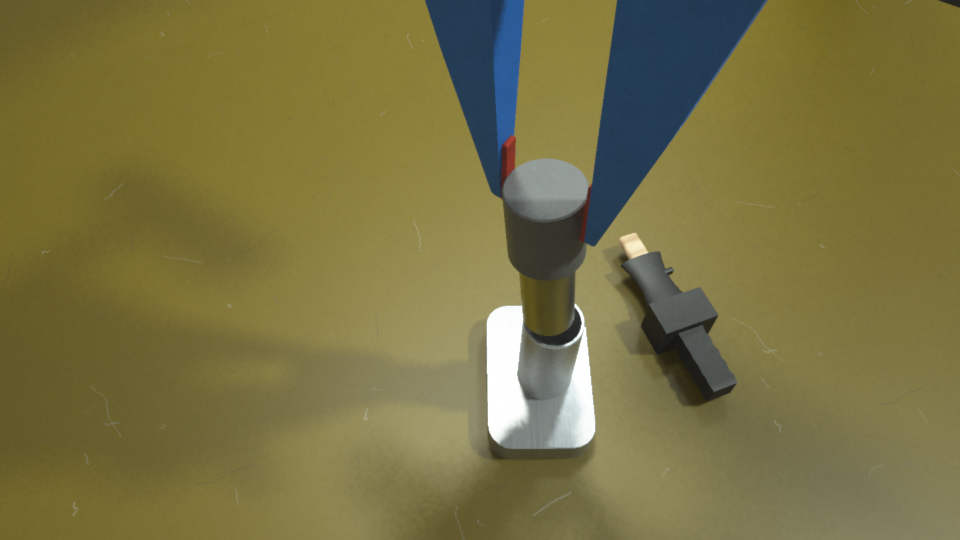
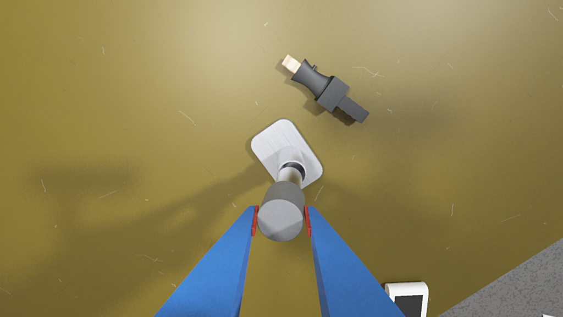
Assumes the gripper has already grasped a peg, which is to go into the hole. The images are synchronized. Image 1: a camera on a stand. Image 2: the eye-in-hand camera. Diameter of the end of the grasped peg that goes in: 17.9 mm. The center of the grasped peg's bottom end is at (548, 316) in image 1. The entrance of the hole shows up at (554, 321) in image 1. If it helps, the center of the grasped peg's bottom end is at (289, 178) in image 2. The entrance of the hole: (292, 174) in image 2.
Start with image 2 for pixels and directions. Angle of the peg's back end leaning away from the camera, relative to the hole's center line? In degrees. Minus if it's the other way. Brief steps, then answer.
Tip at (289, 178)
50 mm back along its center line: (282, 209)
If it were straight, that would be at (293, 209)
The difference has a component of 1.3 px nearer to the camera
At about 1.65 px/mm, that's 1.3 / 1.65 = 0.8 mm
Its back end leans asin(0.8 / 50) = 1° that way, so its tip points further from the camera
Answer: -1
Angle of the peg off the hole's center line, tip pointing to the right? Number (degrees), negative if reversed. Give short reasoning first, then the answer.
Tip at (289, 178)
50 mm back along its center line: (282, 209)
If it were straight, that would be at (293, 209)
The difference has a component of 10.3 px to the left
At about 1.81 px/mm, that's 10.3 / 1.81 = 5.7 mm
Its back end leans asin(5.7 / 50) = 7° that way, so its tip points to the right
Answer: +7
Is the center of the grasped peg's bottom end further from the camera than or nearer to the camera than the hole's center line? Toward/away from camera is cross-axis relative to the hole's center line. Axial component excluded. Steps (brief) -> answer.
Image 2: tip at (289, 178), hole at (292, 174)
Image 1: tip at (548, 316), hole at (554, 321)
Let g be the gap along the axis, d the offset away from image 2's camera, and s the offset to the right in image 2
s ≈ -1.9 mm
In image 2 it looks 2.4 mm out along the axis: 0.34 g + 0.94 d + 0.01 s = 2.4
In image 1 it looks 1.1 mm out along the axis: 0.5 g - 0.84 d - 0.23 s = 1.1
Solving: g = 3.5 mm, d = 1.3 mm
Answer: Further
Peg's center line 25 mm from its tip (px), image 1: (547, 273)
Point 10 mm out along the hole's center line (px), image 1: (556, 306)
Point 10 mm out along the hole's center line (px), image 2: (292, 179)
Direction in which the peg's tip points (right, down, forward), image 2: [0.11, -0.28, 0.95]
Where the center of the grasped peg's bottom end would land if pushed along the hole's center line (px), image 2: (289, 176)
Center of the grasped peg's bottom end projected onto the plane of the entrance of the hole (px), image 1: (547, 321)
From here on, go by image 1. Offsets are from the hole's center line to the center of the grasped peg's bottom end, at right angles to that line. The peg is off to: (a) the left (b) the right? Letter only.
a
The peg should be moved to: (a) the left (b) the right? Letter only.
b
